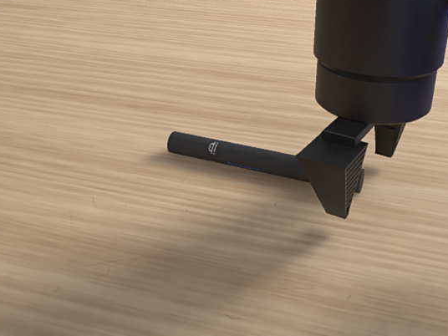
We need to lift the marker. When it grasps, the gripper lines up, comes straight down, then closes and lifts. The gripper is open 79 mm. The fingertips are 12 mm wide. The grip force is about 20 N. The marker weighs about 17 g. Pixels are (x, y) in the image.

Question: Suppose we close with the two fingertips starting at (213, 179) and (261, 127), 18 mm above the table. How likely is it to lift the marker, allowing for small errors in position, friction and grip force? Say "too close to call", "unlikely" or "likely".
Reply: unlikely
